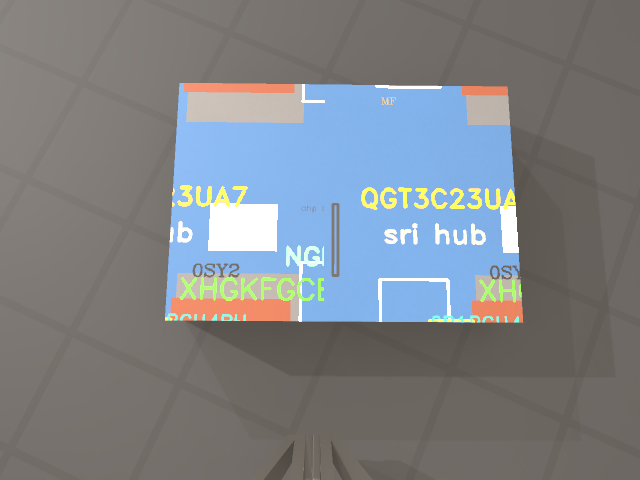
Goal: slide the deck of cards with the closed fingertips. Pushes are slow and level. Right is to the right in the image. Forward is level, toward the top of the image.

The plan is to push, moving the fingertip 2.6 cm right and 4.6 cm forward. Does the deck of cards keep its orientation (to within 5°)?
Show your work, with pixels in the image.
The push goes from (312, 443) to (416, 254).
In the image, it goes mostly up.
The center of mass is at (342, 206).
The push's line passes right of the center of mass.
Pushing up, right of the center of mass, turns it counterclockwise.
Answer: No
